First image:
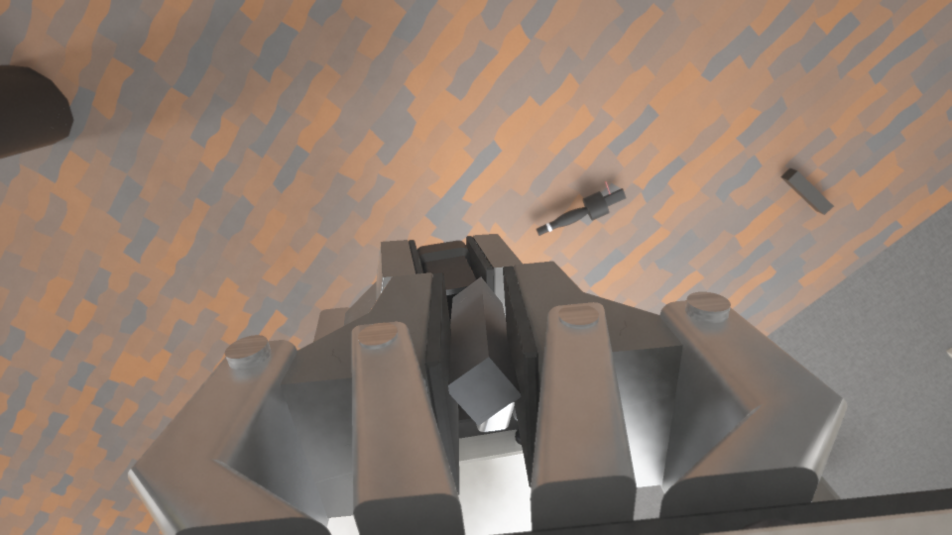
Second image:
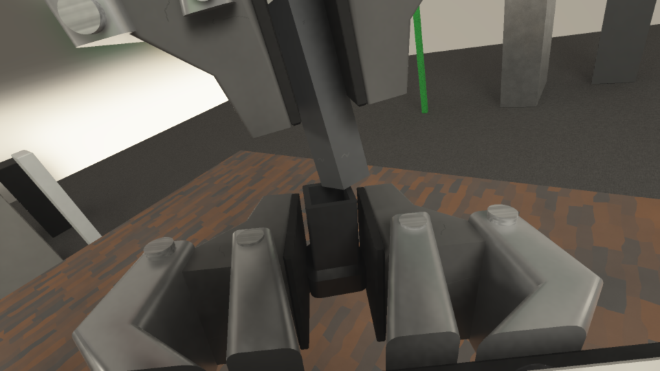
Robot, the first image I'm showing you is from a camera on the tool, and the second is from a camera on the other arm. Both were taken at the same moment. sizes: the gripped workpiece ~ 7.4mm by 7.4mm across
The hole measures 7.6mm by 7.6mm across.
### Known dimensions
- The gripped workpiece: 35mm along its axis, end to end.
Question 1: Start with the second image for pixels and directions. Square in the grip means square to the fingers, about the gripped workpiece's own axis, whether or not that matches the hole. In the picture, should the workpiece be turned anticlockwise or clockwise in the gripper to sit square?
clockwise
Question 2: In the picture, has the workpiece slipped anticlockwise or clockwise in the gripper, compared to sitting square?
anticlockwise
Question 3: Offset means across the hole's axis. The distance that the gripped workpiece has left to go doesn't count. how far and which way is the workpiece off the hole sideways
3.8 mm right
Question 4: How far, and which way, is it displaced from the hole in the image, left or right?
3.8 mm right
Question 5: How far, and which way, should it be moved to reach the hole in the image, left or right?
3.8 mm left
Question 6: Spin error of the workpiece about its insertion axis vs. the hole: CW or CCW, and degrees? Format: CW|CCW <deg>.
CCW 32
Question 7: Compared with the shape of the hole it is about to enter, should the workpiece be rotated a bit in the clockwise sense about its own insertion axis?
Yes
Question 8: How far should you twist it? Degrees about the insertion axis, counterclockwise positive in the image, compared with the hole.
-32
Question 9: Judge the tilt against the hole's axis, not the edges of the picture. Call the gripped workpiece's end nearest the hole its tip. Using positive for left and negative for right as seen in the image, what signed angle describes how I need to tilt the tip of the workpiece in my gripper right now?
12°
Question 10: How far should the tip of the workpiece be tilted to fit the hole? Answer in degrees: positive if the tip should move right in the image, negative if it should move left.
-12°
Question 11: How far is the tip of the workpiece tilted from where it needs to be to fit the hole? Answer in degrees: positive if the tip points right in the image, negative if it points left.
+12°
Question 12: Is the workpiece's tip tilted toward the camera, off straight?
Yes.
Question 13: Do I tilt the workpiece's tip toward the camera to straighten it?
No.
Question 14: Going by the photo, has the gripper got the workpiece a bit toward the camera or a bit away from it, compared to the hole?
A bit away from the camera, 2.5 mm.
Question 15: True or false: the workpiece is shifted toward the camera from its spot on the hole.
False
